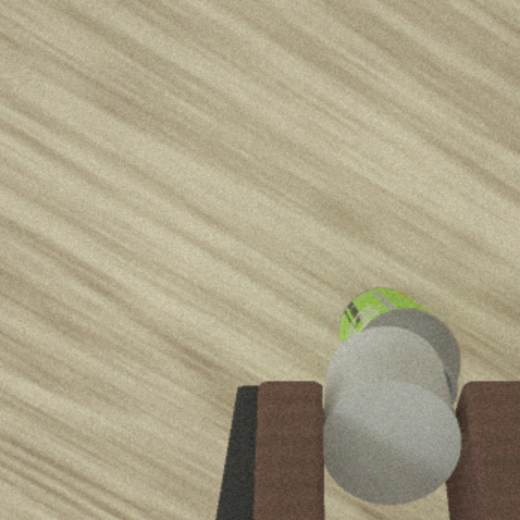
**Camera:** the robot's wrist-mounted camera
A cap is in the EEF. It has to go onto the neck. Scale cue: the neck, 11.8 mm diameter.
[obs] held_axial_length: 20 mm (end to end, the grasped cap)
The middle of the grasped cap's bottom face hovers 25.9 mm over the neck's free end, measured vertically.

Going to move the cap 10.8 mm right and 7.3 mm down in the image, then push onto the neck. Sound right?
No. Swing the cap's tail end 4 degrees right and 11 degrees up in the image, pivoting on its leading end. Then make that move, and push it straight on.
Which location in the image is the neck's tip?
(426, 390)
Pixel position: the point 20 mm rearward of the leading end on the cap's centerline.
(390, 444)
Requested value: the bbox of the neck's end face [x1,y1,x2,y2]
[394, 358, 458, 421]
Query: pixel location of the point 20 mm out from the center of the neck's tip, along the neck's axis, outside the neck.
(447, 418)
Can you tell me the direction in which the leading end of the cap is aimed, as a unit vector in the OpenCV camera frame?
[0.06, -0.43, 0.90]
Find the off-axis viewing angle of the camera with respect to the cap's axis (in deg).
23 degrees
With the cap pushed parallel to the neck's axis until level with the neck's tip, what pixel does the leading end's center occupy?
(368, 351)
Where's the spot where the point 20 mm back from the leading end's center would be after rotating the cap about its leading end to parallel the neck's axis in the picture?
(403, 416)
